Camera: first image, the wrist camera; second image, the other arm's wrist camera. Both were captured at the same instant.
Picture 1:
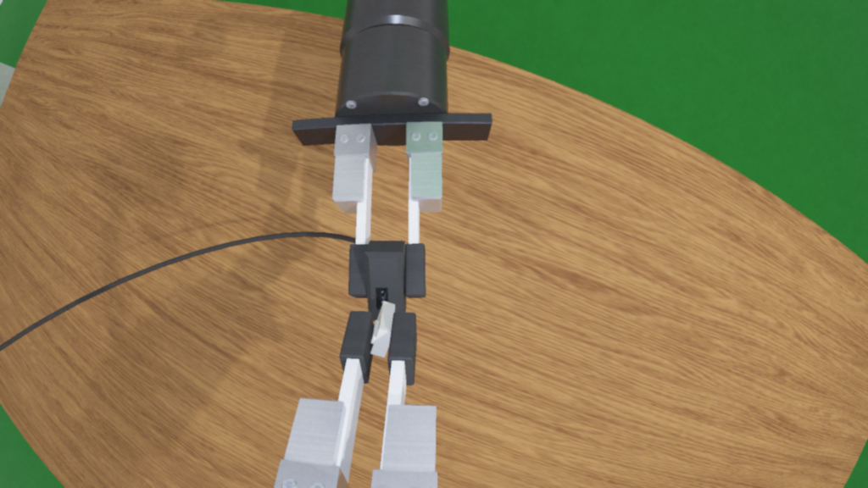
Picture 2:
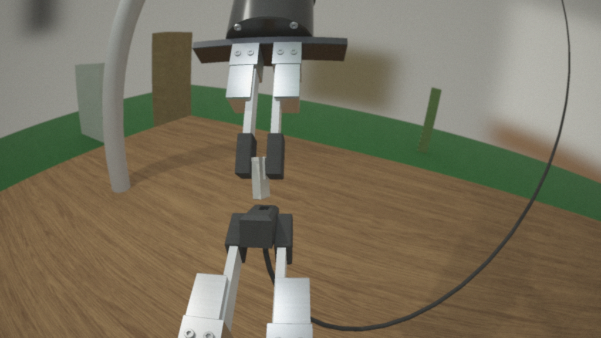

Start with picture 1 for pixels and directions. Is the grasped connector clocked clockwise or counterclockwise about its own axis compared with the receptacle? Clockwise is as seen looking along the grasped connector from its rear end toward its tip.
Clockwise
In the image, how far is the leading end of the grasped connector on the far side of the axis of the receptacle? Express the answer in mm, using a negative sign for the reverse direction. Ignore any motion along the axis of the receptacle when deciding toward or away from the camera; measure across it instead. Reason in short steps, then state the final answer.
Picture 1: tip at (385, 312), receptacle at (382, 298)
Picture 2: tip at (261, 198), receptacle at (264, 208)
Let g be the gap along the axis, d the offset away from picture 1's camera, and s the offset to the right in picture 1
s ≈ 3.0 mm
In picture 1 it looks 5.2 mm out along the axis: 0.49 g + 0.87 d - 0.02 s = 5.2
In picture 2 it looks 5.6 mm out along the axis: 0.98 g + 0.17 d + 0.08 s = 5.6
Solving: g = 4.9 mm, d = 3.3 mm
Answer: +3.3
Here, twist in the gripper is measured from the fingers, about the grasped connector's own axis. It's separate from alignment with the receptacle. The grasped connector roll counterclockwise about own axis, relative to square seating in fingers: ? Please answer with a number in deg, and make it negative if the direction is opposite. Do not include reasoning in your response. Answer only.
-20
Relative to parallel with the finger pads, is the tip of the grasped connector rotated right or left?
Left
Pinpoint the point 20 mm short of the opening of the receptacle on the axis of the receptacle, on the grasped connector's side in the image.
(375, 323)
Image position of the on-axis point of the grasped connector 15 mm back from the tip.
(383, 331)
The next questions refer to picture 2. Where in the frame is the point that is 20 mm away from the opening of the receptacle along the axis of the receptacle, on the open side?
(264, 171)
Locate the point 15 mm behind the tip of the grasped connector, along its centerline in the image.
(260, 171)
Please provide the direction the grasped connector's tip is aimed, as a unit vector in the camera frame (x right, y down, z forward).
[0.04, 1.00, 0.04]
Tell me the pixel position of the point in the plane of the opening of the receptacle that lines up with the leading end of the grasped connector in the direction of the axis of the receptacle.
(261, 206)
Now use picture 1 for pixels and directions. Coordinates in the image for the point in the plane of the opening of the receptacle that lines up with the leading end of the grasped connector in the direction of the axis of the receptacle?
(387, 307)
